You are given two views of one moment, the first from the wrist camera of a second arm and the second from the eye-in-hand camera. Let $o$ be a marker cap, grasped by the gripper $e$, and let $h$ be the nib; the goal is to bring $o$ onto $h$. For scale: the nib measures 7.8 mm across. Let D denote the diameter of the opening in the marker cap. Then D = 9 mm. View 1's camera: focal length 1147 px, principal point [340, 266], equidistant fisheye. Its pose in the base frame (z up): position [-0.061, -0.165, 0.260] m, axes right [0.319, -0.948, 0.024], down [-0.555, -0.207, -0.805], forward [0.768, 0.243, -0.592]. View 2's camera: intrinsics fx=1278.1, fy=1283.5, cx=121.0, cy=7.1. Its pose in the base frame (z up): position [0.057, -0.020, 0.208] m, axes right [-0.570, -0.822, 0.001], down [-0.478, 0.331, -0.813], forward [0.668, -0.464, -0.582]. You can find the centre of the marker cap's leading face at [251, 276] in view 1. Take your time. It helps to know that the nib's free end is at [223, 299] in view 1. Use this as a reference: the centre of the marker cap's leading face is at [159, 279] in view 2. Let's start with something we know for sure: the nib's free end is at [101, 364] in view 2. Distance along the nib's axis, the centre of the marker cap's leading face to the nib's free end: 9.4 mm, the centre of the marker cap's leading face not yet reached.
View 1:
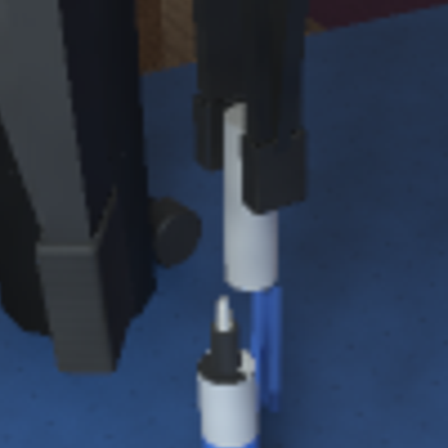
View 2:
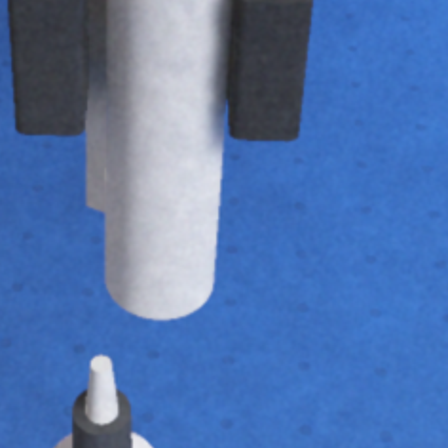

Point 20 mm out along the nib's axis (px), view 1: [219, 231]
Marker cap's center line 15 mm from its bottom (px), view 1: [251, 222]
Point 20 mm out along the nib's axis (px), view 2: [99, 239]
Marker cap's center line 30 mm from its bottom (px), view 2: [167, 65]
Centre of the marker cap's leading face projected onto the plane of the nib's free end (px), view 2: [157, 335]
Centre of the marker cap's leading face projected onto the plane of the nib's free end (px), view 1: [252, 307]

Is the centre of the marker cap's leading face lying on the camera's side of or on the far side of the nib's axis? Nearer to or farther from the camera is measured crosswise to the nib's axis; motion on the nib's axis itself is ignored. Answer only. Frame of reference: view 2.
Far side

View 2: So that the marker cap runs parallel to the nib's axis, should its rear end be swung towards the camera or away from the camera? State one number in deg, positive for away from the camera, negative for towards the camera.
-1

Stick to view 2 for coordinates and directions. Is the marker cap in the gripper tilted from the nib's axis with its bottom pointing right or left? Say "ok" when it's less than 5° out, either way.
ok

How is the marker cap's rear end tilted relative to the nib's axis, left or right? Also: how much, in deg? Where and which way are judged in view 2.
Right, 1°
